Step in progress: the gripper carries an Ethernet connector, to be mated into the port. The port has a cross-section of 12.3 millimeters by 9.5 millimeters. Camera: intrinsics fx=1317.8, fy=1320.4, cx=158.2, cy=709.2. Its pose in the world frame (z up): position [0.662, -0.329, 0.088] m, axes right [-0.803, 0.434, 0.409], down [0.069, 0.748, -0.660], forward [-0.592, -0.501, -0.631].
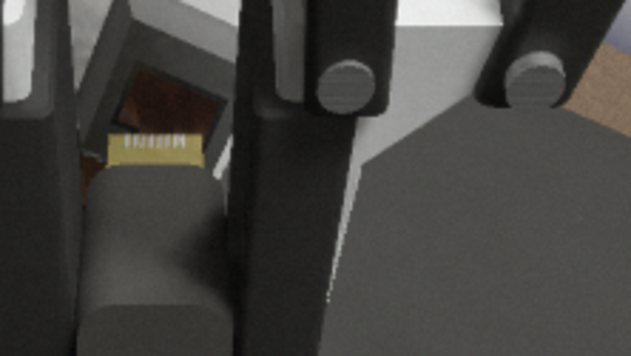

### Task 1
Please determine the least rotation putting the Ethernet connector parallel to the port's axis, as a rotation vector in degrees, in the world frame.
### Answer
[0, 0, 6]
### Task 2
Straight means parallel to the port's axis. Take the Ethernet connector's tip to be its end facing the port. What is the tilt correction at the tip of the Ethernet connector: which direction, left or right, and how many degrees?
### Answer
Left, 5°
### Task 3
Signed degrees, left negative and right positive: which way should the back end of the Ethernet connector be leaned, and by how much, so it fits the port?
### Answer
+5°
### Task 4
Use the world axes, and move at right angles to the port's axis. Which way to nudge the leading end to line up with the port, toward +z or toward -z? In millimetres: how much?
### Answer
+z, 0.7 mm
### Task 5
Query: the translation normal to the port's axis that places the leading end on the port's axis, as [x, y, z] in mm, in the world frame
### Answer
[-3.5, 1.4, 0.7]
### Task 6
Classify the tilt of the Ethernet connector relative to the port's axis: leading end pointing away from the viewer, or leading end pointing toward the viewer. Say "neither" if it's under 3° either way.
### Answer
away
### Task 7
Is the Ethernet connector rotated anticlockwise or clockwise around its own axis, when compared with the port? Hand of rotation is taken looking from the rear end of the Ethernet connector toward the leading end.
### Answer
anticlockwise
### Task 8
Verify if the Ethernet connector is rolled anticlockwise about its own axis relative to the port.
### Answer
yes
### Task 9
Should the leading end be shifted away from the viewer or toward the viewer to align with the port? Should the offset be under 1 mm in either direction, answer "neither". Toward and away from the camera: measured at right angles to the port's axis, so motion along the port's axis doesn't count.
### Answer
away
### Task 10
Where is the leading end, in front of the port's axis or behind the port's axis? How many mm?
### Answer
in front, 1.8 mm
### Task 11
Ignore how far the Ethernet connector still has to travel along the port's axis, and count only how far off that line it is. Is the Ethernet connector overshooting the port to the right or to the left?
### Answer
left
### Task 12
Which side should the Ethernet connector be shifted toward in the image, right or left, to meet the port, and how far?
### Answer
Right, 3.3 mm
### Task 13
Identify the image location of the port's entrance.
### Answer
(169, 111)
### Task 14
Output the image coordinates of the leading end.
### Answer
(155, 160)
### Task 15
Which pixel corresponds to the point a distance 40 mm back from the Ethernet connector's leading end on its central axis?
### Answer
(154, 309)
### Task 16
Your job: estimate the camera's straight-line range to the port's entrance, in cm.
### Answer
19.9 cm
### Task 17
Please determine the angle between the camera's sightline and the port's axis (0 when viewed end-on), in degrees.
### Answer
23°
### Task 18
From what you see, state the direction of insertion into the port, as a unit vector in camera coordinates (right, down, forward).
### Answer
[-0.10, -0.72, 0.69]
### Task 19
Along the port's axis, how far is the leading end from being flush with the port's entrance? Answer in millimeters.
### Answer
17.4 mm
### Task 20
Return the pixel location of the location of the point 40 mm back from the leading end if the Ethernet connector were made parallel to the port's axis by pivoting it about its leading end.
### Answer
(192, 323)
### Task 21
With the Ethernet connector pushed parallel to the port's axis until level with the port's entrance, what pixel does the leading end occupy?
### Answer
(142, 105)
